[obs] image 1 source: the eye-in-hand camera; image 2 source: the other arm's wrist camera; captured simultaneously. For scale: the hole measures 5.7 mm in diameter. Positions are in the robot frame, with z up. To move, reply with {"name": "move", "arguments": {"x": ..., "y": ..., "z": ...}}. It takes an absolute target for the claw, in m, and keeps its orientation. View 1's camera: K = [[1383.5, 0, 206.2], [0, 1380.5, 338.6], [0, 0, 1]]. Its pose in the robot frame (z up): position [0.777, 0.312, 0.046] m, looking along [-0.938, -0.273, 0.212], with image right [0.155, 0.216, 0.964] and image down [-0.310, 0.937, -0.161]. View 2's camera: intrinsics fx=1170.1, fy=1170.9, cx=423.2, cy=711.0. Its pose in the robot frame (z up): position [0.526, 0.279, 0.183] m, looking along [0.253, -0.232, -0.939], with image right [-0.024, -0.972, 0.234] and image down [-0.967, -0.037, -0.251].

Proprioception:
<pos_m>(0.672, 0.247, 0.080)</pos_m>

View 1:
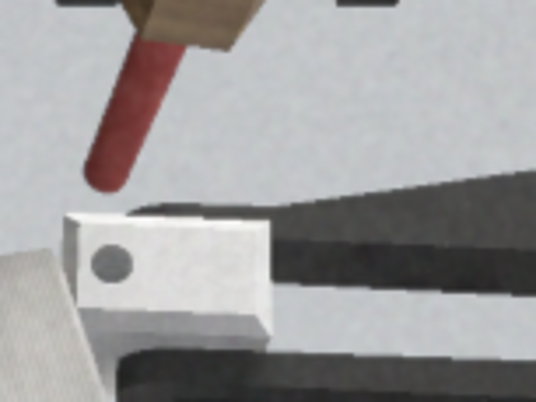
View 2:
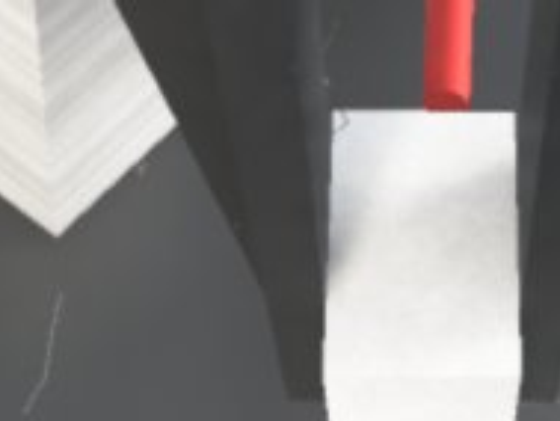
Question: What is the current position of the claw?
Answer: (0.672, 0.247, 0.080)

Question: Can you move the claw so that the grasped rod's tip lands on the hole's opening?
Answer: {"name": "move", "arguments": {"x": 0.651, "y": 0.250, "z": 0.082}}
